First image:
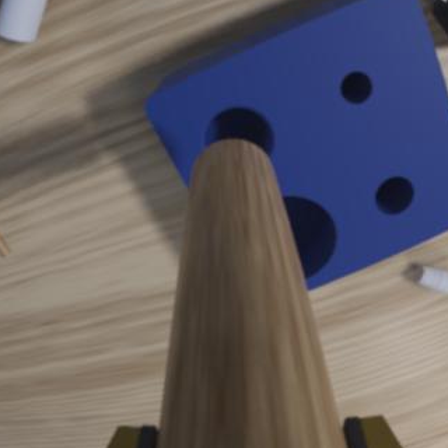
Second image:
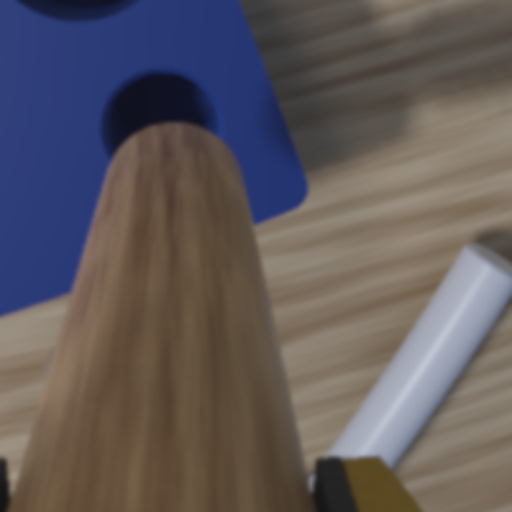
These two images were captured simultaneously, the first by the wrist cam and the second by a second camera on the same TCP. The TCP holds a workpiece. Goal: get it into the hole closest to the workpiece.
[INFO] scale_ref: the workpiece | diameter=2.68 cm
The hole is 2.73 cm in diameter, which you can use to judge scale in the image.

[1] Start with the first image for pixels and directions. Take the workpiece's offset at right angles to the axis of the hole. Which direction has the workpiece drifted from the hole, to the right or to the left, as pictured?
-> It has drifted to the left.
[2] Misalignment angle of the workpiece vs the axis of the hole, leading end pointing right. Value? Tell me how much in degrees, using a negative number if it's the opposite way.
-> -1
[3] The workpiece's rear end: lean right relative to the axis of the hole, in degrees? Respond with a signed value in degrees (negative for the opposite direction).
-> +1
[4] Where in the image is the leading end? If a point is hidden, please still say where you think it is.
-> (232, 176)
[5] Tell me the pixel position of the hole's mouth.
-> (237, 141)
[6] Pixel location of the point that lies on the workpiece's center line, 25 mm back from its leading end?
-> (235, 212)
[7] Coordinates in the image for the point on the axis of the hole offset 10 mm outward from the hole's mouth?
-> (238, 149)
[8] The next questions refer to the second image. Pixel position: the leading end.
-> (174, 186)
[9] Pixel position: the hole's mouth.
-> (162, 128)
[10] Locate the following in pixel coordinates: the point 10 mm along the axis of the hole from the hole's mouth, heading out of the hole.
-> (162, 139)
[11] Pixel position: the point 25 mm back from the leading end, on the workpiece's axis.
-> (173, 232)
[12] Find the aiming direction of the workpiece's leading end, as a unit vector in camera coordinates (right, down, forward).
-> [0.03, -0.22, 0.97]
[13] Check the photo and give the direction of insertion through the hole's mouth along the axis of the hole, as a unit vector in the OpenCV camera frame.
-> [0.01, -0.24, 0.97]
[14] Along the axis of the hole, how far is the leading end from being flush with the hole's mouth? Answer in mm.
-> 40 mm
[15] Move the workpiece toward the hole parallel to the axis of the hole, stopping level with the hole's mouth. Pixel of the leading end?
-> (173, 134)
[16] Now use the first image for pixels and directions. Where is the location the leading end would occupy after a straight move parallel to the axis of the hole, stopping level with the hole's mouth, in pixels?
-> (231, 138)
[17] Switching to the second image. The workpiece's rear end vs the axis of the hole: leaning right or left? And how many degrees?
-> 1° left
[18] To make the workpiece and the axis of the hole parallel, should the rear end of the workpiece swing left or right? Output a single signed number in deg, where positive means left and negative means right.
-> -1
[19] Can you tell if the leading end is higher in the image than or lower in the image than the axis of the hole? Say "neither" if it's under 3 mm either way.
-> neither
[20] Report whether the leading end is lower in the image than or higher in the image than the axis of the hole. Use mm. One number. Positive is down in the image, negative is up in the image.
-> +1
